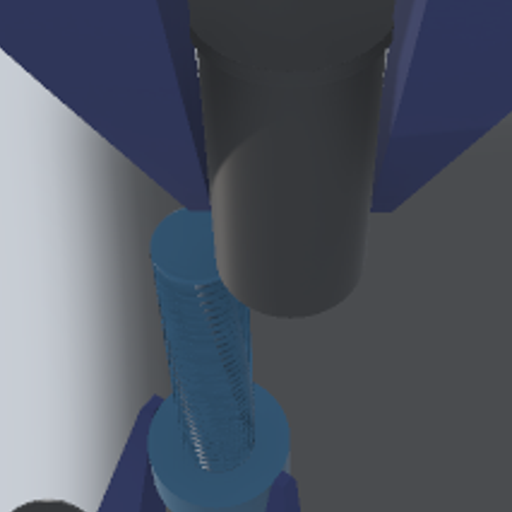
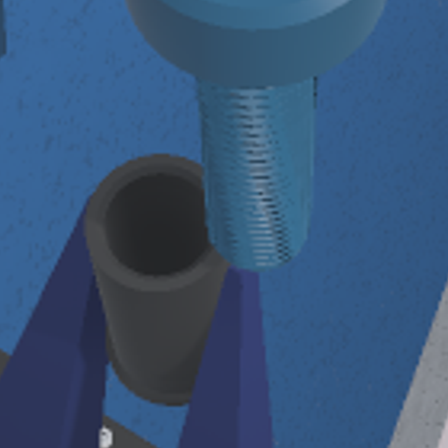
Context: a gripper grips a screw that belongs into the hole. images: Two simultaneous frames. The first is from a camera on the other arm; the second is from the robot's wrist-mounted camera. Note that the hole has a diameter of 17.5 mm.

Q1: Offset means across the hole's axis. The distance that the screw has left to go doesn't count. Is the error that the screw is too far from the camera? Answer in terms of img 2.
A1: No
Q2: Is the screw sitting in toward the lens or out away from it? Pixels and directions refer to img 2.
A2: in
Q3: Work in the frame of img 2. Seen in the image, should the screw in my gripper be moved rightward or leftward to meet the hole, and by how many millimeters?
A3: Leftward, 15.5 mm
